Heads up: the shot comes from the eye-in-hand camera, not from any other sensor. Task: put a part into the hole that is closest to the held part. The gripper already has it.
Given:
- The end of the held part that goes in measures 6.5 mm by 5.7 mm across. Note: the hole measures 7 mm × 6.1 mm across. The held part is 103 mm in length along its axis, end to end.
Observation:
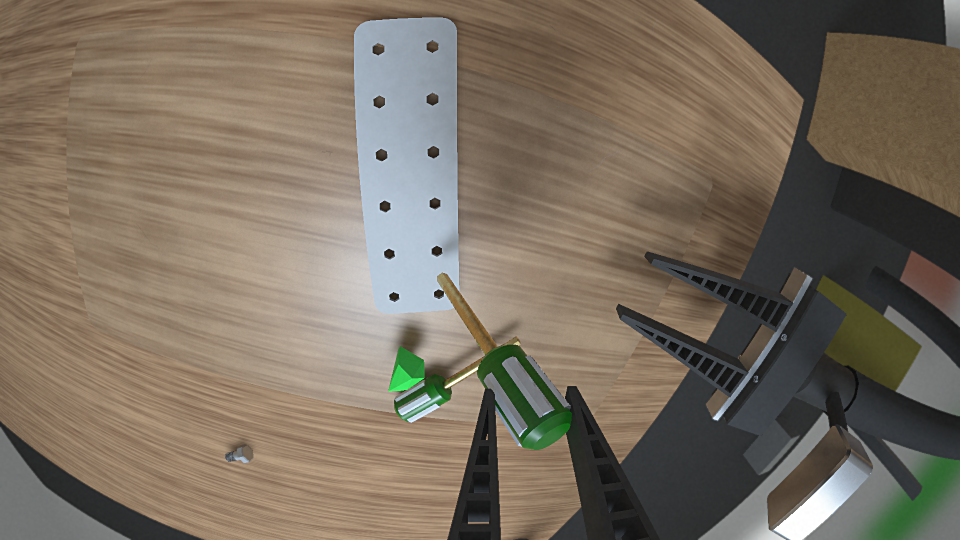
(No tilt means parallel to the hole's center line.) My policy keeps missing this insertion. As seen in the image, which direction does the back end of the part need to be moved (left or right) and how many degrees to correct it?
Left, 17.0 degrees
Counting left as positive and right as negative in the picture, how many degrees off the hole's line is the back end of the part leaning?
-17.0°
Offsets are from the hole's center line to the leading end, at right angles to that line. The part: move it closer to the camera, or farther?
Closer
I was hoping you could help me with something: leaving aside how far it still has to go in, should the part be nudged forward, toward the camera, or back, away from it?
forward
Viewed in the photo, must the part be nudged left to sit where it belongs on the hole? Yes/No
Yes
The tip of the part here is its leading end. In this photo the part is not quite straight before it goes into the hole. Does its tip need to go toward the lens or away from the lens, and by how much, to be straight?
Away from the lens, 11.9°
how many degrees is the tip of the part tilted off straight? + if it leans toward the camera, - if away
+11.9°
